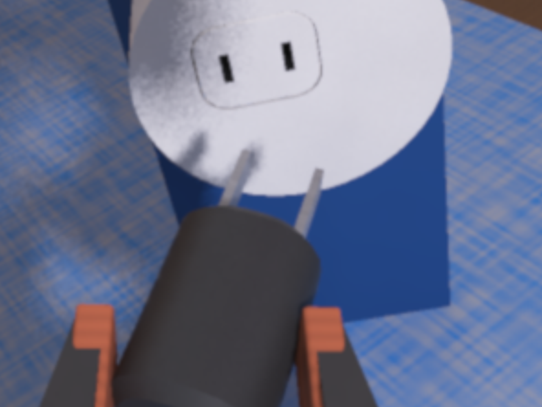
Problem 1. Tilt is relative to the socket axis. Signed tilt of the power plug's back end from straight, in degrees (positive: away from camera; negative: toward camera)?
+8°

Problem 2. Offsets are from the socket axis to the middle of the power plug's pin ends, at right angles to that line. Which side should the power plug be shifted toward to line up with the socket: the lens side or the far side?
the far side

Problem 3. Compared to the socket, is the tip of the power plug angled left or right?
Right.

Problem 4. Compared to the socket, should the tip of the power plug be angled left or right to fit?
Left.

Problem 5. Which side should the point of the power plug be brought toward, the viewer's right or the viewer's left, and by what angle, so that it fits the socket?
The viewer's left, 23°

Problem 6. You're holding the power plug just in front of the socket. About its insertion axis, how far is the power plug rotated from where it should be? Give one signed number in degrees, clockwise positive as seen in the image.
+13°

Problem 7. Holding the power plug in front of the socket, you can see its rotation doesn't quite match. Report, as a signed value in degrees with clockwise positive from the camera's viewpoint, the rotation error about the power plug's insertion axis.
+13 degrees

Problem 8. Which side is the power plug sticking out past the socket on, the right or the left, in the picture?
right

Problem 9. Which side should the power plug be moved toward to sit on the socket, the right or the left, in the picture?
left

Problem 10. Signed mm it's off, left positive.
-1.4 mm
